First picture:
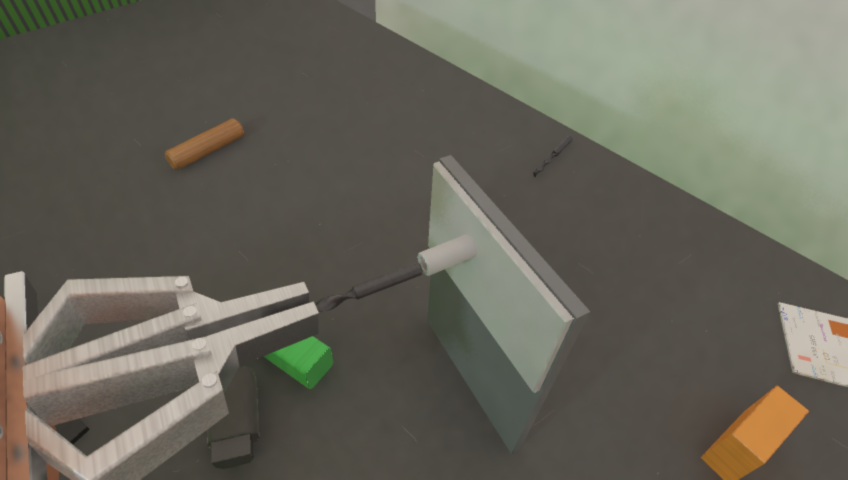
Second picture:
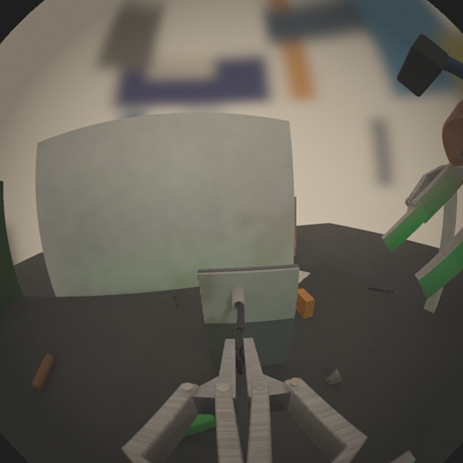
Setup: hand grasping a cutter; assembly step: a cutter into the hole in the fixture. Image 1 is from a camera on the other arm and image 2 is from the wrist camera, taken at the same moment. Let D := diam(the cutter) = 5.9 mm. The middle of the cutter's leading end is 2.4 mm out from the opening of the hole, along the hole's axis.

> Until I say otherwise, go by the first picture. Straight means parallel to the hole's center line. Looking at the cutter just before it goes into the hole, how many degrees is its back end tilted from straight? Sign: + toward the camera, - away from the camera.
-3°

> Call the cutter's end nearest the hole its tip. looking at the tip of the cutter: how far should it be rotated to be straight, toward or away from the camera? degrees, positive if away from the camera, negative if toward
+3°

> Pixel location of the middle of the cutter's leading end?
[420, 268]

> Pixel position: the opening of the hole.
[423, 264]

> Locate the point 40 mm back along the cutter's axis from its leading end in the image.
[333, 301]

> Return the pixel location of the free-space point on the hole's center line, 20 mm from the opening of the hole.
[382, 281]

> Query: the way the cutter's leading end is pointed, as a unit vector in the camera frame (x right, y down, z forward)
[0.90, -0.32, 0.30]

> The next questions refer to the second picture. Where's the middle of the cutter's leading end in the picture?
[240, 306]

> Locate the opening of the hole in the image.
[238, 305]

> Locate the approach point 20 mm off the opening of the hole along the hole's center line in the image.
[239, 319]

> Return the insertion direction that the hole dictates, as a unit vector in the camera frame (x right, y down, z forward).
[-0.02, -0.21, 0.98]

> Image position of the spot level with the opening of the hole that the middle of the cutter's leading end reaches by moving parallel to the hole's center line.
[240, 304]

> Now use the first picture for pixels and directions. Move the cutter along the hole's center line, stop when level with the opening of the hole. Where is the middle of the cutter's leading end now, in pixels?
[425, 266]

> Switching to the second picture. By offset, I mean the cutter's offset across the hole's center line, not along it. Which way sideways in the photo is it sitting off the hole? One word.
right

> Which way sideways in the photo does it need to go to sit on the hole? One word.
left
